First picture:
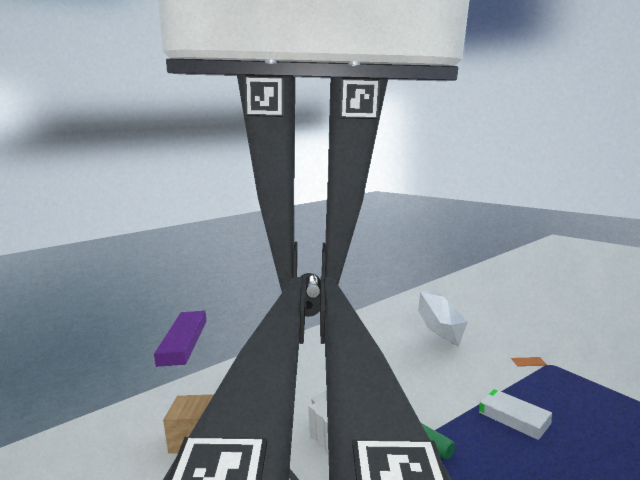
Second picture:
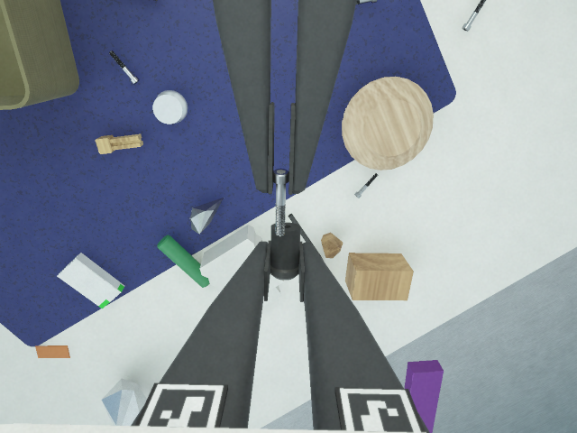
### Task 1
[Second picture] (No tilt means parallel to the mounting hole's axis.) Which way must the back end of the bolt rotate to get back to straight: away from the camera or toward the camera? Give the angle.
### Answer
Away from the camera, 17°
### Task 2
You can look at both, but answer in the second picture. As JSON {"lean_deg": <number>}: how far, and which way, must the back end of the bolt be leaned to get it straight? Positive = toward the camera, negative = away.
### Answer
{"lean_deg": -17}
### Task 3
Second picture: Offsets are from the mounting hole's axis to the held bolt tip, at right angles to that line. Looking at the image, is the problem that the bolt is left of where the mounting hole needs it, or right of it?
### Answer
It's left of it.
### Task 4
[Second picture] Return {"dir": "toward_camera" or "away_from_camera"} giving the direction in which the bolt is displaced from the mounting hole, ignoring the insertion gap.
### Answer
{"dir": "toward_camera"}
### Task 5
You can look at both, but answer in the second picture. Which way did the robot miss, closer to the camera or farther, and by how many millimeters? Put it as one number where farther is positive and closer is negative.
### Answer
-15.4 mm
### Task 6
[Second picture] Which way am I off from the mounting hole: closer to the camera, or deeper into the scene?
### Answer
Closer to the camera.
